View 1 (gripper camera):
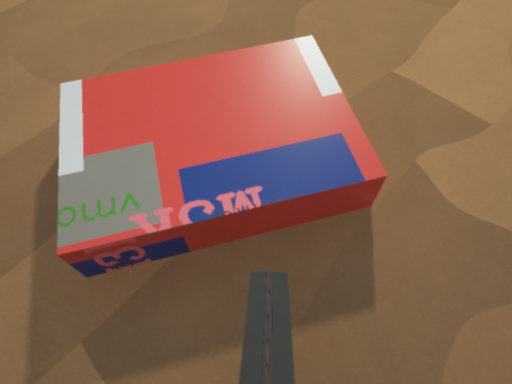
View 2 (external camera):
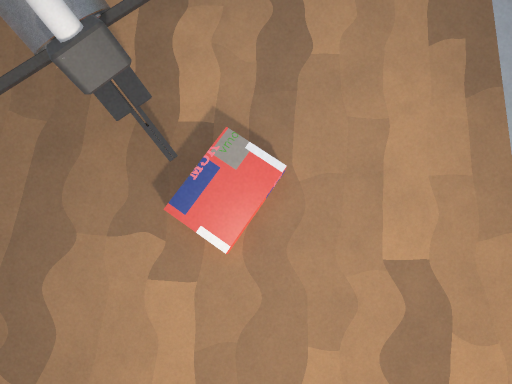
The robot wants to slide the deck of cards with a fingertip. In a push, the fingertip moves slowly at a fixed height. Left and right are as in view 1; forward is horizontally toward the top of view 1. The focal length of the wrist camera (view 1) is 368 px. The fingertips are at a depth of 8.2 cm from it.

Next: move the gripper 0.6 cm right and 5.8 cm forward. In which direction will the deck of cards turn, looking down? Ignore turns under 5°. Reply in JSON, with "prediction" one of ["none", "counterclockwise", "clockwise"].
{"prediction": "counterclockwise"}

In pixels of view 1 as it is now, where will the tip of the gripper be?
[284, 113]

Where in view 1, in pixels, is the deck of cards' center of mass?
[211, 143]
